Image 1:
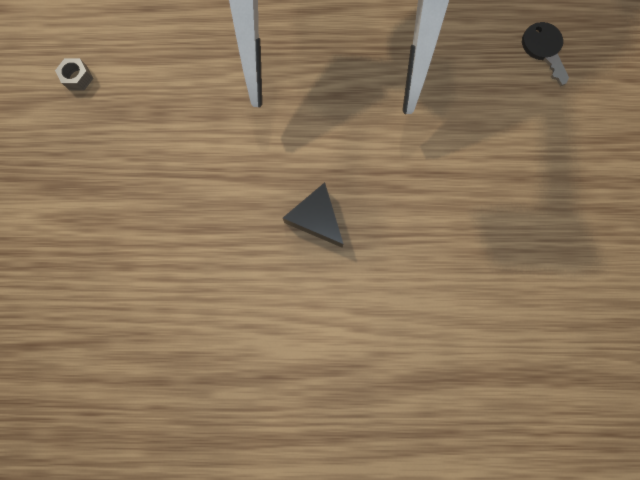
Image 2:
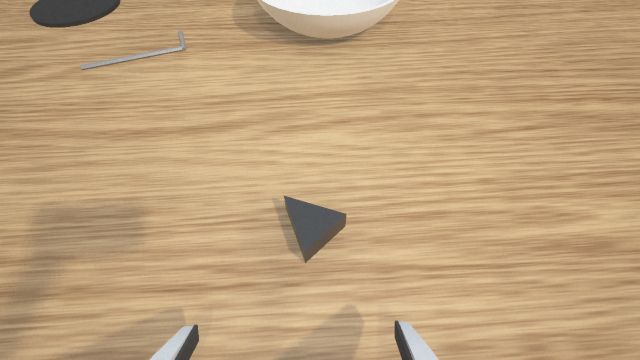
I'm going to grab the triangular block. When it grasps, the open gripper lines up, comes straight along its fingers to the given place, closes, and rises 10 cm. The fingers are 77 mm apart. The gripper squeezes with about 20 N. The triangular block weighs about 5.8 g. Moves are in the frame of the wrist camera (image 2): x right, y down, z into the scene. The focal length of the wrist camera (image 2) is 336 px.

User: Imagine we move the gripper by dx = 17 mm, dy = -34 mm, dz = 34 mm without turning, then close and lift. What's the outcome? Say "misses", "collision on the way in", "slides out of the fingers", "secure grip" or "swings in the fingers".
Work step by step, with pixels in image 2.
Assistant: Open fingertips: [257, 231] and [412, 229]
Their height above the table: 16 mm
Way in: clear.
Between the pads: nothing. They close 1 mm to the side of it.
Answer: misses
